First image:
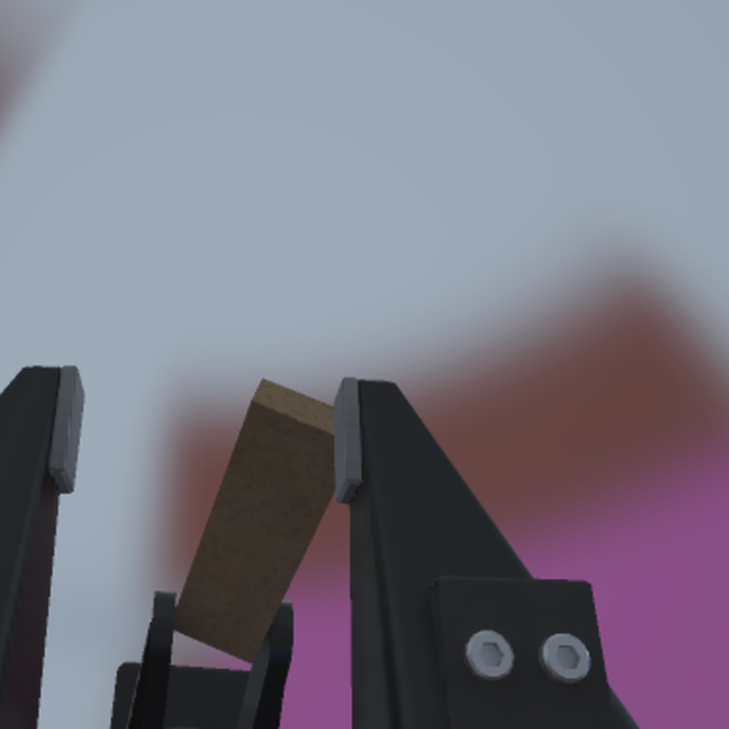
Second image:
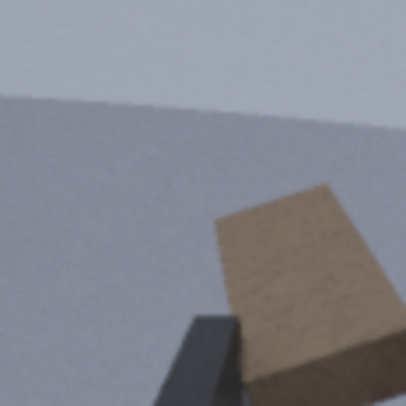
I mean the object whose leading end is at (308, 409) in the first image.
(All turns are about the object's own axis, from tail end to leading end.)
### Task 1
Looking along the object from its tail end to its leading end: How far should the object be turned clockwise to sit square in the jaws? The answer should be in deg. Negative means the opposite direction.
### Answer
+17
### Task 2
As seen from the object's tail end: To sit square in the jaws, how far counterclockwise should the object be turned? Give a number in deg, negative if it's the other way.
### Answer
-17
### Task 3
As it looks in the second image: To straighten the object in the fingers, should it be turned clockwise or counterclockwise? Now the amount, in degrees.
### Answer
clockwise, 17°
